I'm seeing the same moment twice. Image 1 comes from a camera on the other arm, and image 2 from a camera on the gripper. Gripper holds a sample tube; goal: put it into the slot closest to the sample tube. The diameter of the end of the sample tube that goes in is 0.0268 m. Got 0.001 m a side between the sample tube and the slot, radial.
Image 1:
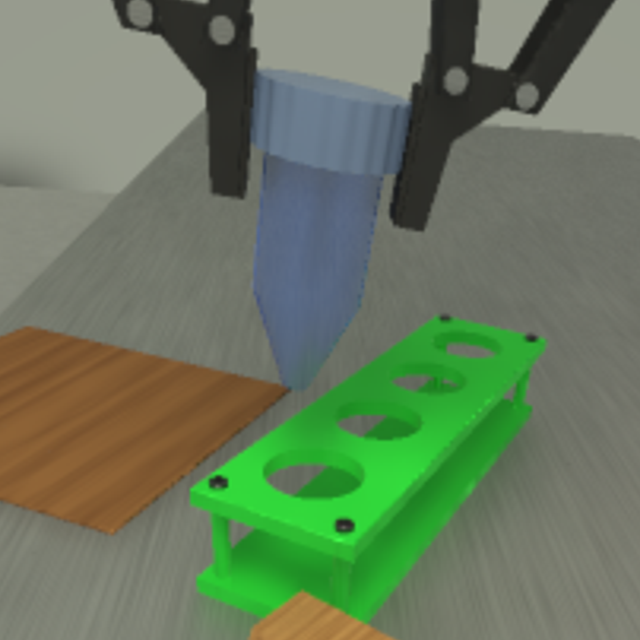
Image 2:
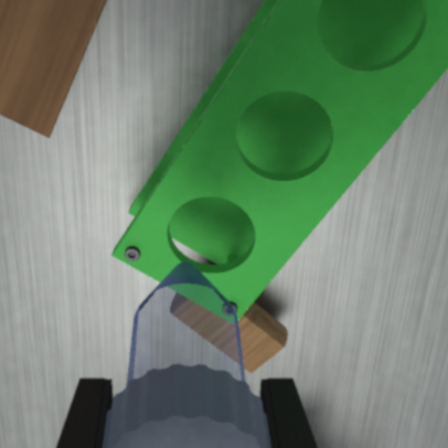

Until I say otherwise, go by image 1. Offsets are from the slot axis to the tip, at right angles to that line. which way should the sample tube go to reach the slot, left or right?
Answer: right

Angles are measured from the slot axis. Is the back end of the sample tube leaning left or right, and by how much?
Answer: Right, 6°

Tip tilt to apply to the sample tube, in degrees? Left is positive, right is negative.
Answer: -6°

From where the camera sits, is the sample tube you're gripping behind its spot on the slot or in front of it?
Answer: Behind
